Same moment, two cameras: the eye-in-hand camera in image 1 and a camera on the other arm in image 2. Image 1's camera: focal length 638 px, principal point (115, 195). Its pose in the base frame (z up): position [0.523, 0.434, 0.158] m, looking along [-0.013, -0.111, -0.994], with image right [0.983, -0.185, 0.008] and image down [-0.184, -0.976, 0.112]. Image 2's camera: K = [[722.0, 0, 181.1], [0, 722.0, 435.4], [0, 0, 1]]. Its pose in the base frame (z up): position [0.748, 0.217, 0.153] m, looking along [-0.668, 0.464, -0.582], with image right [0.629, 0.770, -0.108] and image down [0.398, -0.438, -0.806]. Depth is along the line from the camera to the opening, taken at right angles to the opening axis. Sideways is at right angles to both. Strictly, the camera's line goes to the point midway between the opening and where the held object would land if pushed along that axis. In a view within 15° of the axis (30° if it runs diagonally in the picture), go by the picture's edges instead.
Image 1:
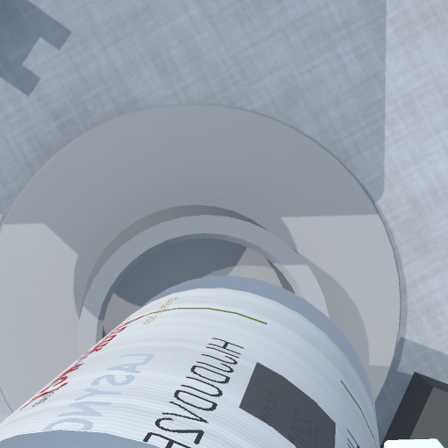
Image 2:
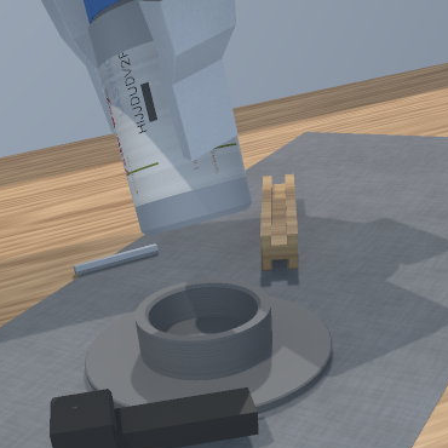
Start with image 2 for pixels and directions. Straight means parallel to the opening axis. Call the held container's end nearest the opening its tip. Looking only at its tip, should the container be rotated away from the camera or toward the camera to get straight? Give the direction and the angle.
Away from the camera, 19°
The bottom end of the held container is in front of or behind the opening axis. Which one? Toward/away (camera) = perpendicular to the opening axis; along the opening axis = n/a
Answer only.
Behind
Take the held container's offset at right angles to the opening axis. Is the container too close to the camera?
No.
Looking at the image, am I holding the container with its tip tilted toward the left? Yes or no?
No
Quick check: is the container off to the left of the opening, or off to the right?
It's off to the right.
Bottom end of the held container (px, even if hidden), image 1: (234, 401)
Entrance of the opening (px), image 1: (204, 340)
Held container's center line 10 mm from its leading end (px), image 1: (223, 427)
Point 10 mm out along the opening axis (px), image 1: (211, 356)
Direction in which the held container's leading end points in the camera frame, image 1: [0.34, -0.09, 0.94]
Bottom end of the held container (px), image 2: (197, 222)
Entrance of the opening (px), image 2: (202, 307)
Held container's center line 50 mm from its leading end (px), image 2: (163, 83)
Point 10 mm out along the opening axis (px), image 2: (200, 285)
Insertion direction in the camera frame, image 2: [0.11, 0.81, 0.58]
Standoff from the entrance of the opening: 35.2 mm
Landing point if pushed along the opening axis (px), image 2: (205, 306)
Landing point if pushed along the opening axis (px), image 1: (203, 332)
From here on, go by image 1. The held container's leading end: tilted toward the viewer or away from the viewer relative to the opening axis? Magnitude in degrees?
Away, 9 deg
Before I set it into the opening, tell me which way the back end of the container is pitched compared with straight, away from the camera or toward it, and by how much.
Toward the camera by 9°
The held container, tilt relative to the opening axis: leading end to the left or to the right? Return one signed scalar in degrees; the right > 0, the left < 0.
18
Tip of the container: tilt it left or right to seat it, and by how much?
Left by 18°
